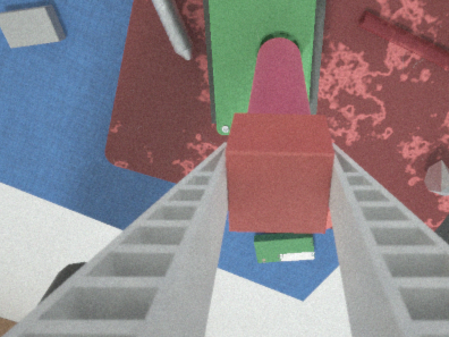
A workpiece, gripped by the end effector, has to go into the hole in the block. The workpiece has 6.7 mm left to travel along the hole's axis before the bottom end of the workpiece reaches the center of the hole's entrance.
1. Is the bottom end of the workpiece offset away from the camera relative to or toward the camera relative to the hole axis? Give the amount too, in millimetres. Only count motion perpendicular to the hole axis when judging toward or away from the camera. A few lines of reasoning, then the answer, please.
Tip at (279, 58), hole at (279, 53)
Gap along the axis ≈ 6.7 mm
Pushed straight in, it lands at (279, 53)
Its miss has a component of 0.0 px toward the camera
Scale that way ≈ 1.84 px/mm
Offset = 0.0 / 1.84 = 0.0 mm
Final answer: 0.0 mm
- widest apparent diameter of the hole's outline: 42 px
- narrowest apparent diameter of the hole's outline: 41 px
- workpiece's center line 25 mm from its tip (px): (279, 76)
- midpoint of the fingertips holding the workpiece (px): (278, 157)
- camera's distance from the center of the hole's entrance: 18.6 cm
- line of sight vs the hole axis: 18°
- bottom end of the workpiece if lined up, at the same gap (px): (279, 58)
